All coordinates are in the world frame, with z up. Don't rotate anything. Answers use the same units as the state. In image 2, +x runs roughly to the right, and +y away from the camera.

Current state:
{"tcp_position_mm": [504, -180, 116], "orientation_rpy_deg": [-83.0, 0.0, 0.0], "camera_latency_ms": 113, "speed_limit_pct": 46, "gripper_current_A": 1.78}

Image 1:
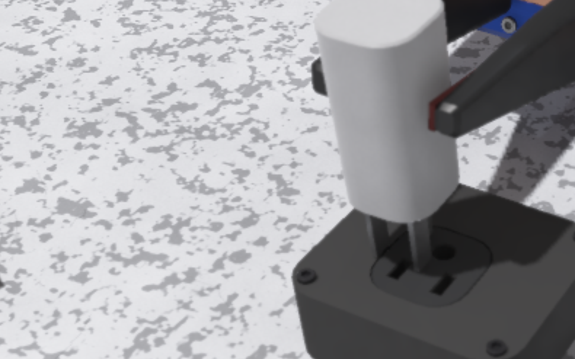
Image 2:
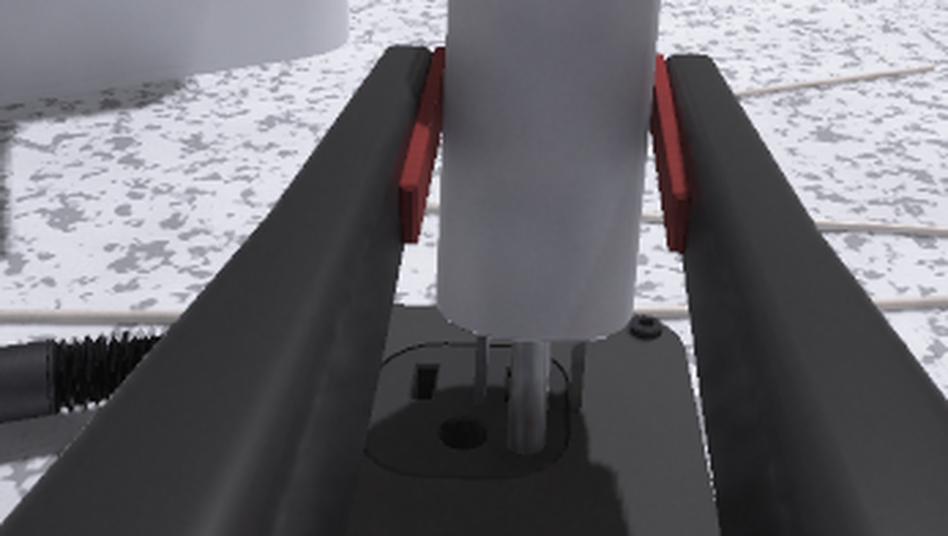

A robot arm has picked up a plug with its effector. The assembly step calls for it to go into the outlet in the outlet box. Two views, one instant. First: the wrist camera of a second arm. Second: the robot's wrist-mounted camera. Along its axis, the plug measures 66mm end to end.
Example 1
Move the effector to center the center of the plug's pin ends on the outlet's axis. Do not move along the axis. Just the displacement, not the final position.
[-8, 3, 0]
